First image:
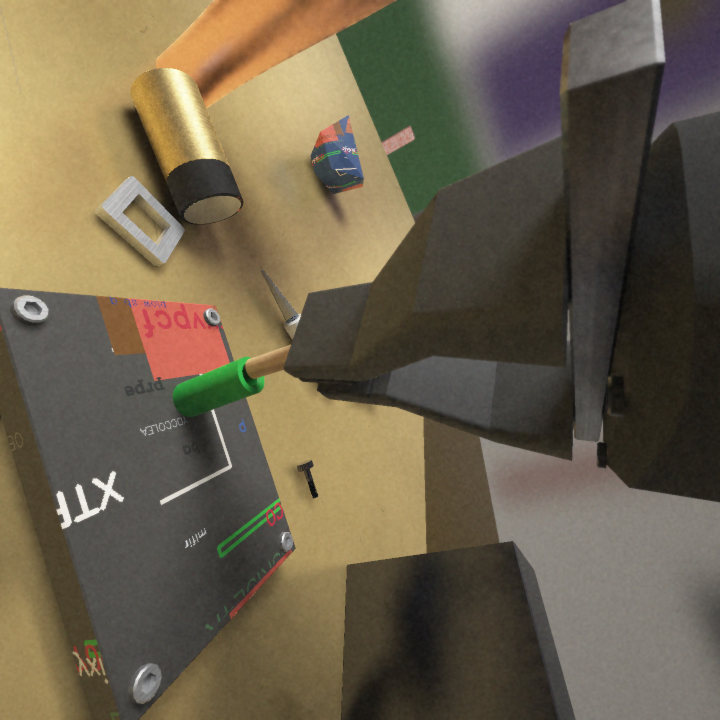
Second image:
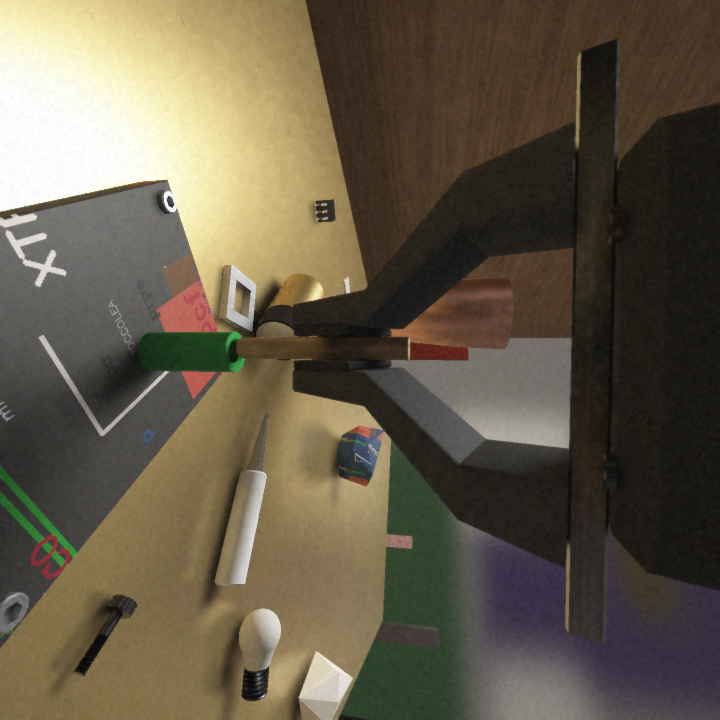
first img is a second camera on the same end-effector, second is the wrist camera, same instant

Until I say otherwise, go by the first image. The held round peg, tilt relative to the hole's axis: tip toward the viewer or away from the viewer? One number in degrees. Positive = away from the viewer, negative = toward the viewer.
2
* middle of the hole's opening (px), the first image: x=251, y=374
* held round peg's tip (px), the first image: x=252, y=368
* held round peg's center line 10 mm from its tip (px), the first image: x=280, y=359
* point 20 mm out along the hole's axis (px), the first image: x=309, y=352
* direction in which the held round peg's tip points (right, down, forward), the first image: [-0.89, 0.27, 0.38]
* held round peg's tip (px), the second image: x=242, y=347
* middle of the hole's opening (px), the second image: x=235, y=352
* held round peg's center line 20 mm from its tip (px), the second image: x=310, y=348
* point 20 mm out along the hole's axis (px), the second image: x=306, y=352
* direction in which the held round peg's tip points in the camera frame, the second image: [-0.98, -0.01, 0.22]
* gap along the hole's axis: 1.3 mm
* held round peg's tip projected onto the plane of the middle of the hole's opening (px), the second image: x=237, y=347
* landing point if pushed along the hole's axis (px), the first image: x=249, y=370
